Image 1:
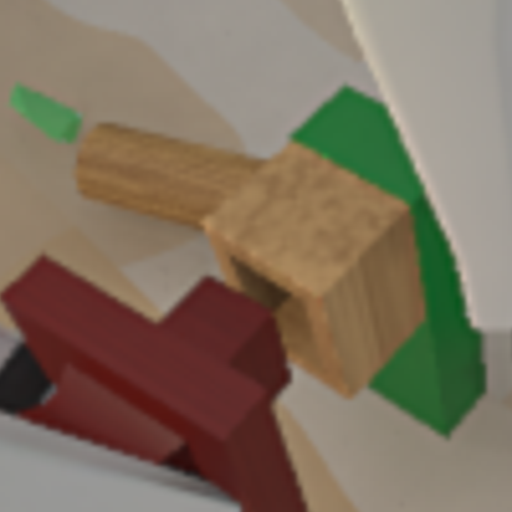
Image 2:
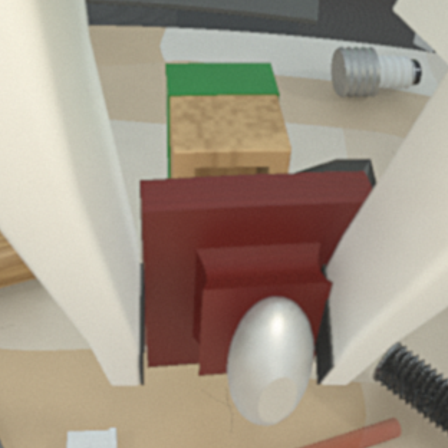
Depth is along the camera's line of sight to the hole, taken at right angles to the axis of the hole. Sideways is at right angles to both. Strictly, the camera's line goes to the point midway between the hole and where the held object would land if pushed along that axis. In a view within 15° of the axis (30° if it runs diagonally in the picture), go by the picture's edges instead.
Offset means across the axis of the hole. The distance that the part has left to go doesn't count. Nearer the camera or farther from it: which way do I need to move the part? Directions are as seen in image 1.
Farther from it.
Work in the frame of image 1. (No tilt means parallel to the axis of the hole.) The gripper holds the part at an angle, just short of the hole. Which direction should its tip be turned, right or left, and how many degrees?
Right, 2 degrees
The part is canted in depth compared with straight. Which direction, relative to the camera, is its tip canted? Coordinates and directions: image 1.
Away from the camera
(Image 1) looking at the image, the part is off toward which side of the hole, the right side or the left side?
the left side
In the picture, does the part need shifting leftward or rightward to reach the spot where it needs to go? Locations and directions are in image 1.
It needs shifting rightward.
